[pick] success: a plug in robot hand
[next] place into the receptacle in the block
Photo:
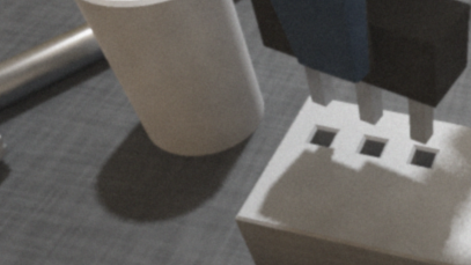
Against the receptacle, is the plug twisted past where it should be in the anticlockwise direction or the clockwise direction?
clockwise
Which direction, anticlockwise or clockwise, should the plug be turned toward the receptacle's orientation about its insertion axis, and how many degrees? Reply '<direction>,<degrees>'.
anticlockwise,12
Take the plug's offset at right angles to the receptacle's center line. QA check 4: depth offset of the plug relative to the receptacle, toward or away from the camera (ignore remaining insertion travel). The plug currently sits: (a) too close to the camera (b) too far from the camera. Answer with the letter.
a
